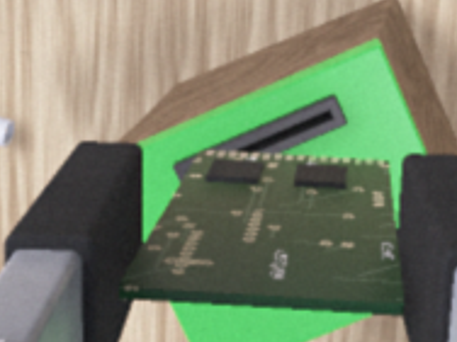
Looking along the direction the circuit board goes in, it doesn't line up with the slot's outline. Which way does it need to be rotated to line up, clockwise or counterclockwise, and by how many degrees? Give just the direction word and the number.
counterclockwise 26
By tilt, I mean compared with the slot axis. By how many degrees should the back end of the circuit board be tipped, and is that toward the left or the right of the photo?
4°, toward the right.
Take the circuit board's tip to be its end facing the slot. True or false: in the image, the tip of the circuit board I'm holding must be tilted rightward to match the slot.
False
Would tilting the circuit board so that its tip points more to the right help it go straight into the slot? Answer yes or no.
no
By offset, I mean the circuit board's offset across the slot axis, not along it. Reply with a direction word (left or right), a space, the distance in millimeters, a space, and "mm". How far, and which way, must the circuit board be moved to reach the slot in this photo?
left 7.1 mm
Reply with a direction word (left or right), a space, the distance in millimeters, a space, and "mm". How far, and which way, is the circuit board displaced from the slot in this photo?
right 7.1 mm
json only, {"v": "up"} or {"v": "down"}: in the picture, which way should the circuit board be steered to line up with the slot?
{"v": "down"}
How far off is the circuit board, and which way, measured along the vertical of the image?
8.0 mm toward the top
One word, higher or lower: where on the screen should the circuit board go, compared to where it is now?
lower
